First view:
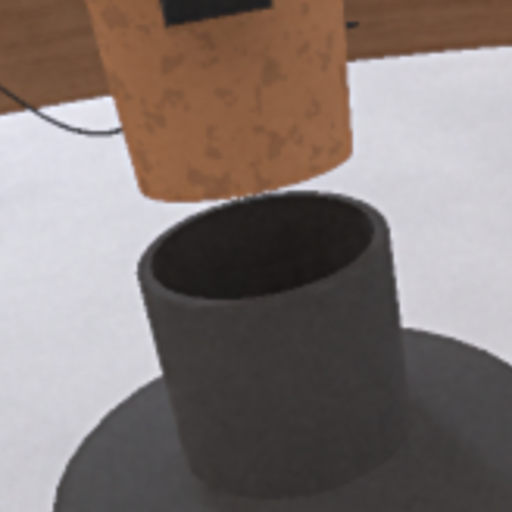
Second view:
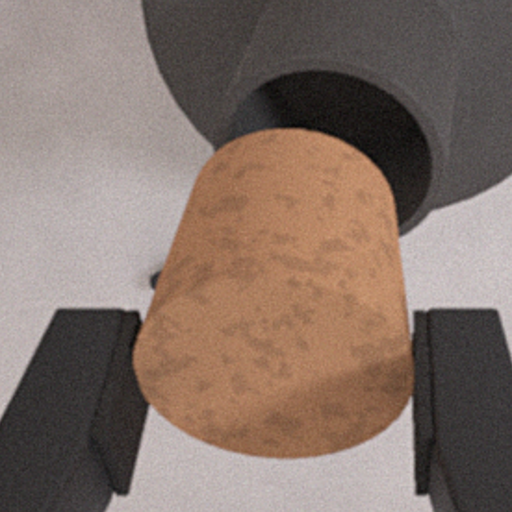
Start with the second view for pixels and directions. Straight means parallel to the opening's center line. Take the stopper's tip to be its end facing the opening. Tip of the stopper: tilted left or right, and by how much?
Left by 7°

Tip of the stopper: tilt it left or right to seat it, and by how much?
Right by 7°

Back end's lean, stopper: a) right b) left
a

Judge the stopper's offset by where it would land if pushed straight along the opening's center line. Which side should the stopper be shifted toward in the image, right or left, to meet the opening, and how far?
Right, 2.8 mm

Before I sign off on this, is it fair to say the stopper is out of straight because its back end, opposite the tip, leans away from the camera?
No

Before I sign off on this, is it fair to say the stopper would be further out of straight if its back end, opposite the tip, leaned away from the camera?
No
